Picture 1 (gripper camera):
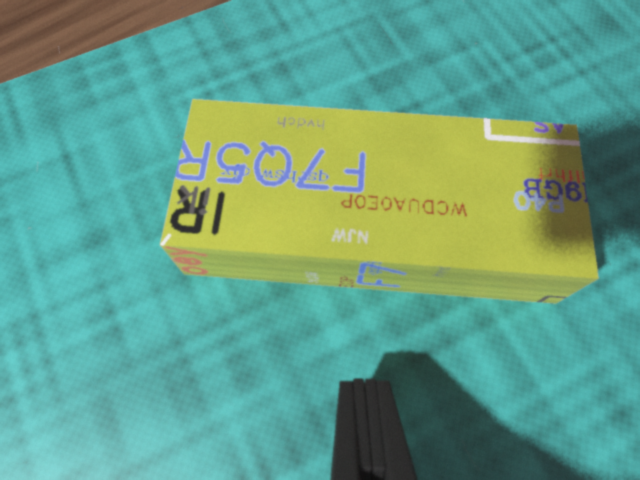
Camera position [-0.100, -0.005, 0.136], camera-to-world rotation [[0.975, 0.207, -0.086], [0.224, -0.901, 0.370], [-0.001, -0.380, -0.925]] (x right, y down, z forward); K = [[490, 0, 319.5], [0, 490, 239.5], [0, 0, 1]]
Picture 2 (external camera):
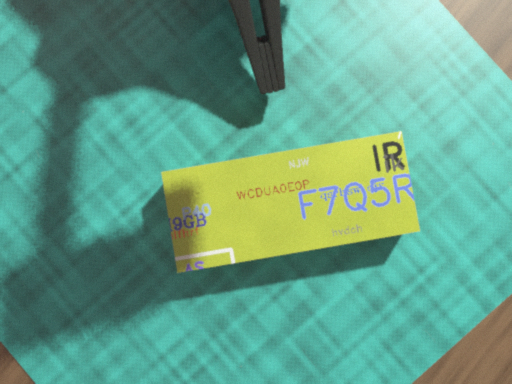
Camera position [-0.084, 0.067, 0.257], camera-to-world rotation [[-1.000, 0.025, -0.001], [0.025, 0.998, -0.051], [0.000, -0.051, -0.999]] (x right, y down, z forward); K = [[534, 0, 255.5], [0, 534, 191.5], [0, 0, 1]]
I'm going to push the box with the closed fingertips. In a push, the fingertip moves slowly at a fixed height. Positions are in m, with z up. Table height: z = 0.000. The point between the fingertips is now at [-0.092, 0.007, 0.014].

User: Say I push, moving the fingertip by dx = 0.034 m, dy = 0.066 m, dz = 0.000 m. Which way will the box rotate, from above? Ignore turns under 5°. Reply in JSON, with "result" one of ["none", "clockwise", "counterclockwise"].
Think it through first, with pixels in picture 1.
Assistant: The push goes from [363, 394] to [525, 183].
In picture 1, it goes mostly up.
The center of mass is at [374, 201]. Projected to the push's height, it's at [375, 197].
The push's line passes right of the center of mass.
Pushing up, right of the center of mass, turns it counterclockwise.
Answer: {"result": "counterclockwise"}

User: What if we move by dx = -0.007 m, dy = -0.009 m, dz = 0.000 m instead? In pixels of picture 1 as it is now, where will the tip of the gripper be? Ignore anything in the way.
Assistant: [323, 426]
